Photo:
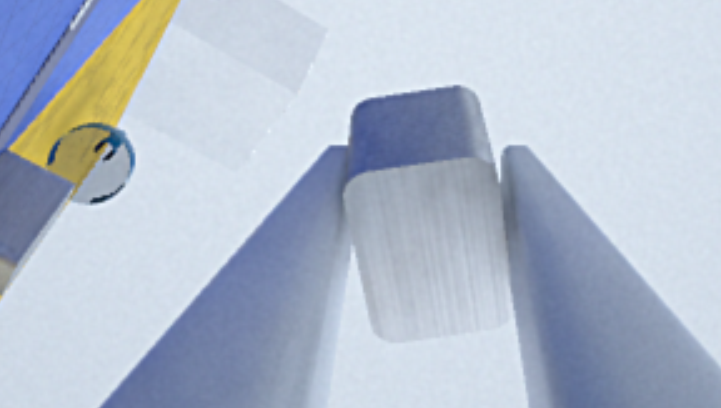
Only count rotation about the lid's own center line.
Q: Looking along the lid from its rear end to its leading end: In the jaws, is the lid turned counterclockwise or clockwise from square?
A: counterclockwise
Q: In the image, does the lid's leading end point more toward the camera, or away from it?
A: away
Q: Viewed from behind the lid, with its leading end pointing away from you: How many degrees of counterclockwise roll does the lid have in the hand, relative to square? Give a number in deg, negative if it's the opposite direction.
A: 7.9
